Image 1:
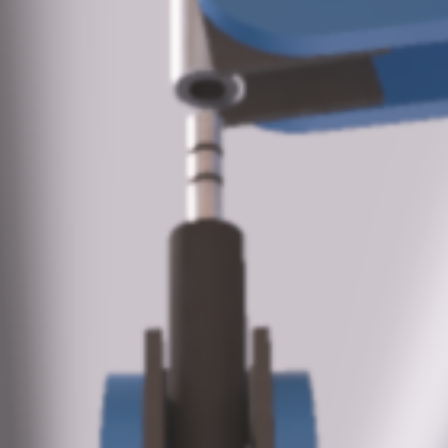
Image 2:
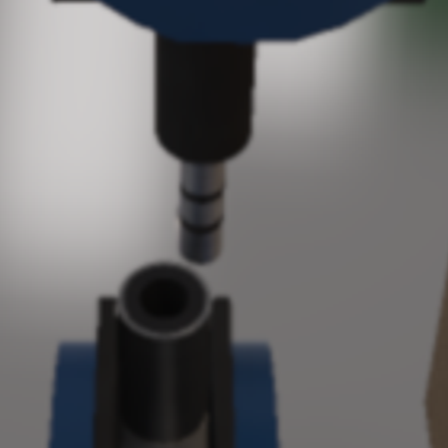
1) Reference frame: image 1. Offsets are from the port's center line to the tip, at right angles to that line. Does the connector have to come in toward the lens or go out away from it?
out
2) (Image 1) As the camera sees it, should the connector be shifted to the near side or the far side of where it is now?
the far side
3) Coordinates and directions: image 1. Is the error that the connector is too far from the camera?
No
